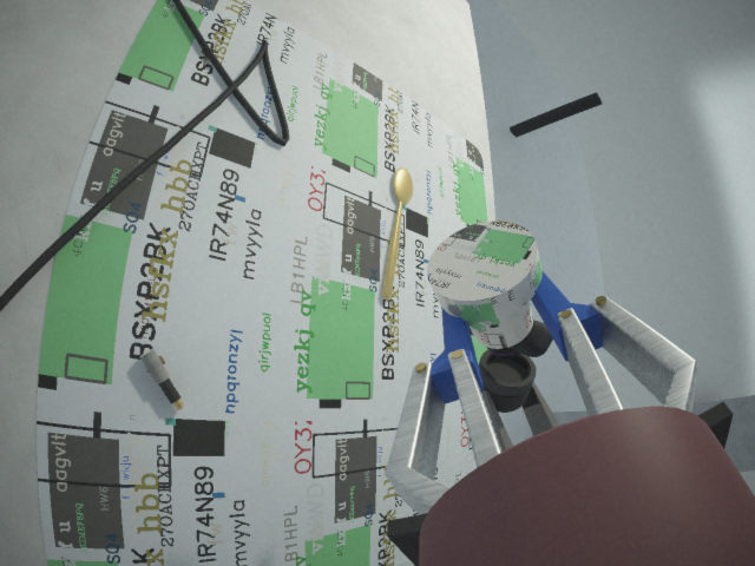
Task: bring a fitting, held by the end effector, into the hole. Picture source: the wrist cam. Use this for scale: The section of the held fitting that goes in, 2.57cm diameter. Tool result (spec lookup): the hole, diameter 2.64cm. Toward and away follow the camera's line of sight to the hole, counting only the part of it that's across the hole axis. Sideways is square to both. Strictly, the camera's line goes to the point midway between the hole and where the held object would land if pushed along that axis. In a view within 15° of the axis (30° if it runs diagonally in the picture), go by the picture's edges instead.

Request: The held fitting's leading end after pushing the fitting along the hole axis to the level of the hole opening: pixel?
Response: [501, 360]
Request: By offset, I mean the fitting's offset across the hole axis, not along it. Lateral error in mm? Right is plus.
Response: -4.9 mm
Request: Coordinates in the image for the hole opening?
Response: [508, 365]
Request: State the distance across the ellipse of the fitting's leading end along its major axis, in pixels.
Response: 42 px
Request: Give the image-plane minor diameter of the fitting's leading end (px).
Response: 33 px
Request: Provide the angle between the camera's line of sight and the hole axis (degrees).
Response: 48 degrees
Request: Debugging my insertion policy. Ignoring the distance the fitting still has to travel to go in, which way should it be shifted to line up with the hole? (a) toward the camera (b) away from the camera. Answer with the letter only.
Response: a
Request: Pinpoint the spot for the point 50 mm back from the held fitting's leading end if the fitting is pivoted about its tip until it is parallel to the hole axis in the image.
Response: [529, 266]
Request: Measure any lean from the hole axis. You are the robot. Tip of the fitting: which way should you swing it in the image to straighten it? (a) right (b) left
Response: b
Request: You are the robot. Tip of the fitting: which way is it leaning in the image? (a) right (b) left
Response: a
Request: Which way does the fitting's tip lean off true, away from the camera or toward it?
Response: Away
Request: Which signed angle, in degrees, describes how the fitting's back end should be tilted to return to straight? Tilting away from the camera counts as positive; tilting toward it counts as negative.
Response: +19°
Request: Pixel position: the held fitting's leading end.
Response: [507, 340]
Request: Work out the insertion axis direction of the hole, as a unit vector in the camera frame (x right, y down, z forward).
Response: [-0.03, 0.84, 0.54]
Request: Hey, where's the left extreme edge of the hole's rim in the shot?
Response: [487, 358]
